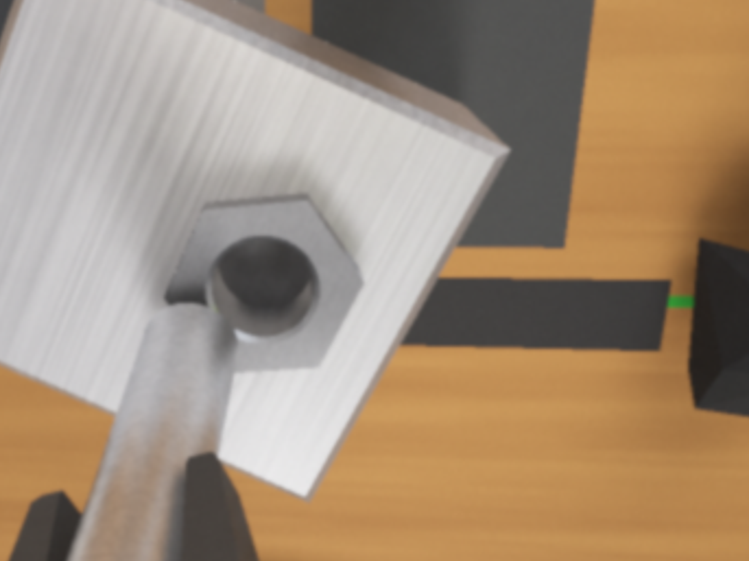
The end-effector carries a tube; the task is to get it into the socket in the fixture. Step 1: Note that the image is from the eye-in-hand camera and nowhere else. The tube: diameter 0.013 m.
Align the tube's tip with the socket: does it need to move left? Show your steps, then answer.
Tip at (190,345), socket at (262,290)
Gap along the axis ≈ 2.6 mm
Pushed straight in, it lands at (192,338)
Its miss has a component of 58.5 px left
Scale that way ≈ 7.44 px/mm
Offset = 58.5 / 7.44 = 7.9 mm
So: no

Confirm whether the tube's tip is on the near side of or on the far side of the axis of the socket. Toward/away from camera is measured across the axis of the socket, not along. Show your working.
Tip at (190,345), socket at (262,290)
Gap along the axis ≈ 2.6 mm
Pushed straight in, it lands at (192,338)
Its miss has a component of 60.7 px to the far side
Scale that way ≈ 7.0 px/mm
Offset = 60.7 / 7.0 = 8.7 mm
So: far side

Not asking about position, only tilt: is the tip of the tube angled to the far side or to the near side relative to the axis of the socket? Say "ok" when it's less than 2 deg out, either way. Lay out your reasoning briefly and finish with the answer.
Tip at (190,345)
30 mm back along its center line: (151,492)
If it were straight, that would be at (161,445)
The difference has a component of 51.9 px to the far side
At about 8.13 px/mm, that's 51.9 / 8.13 = 6.4 mm
Its back end leans asin(6.4 / 30) = 12° that way, so its tip points to the near side
So: near side

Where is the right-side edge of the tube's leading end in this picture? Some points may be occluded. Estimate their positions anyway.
(238,355)

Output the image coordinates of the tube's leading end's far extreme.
(183,383)

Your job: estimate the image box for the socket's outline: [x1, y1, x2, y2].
[211, 240, 314, 338]

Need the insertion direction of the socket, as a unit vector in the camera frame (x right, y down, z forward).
[0.13, -0.36, 0.92]

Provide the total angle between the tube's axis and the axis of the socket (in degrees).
12
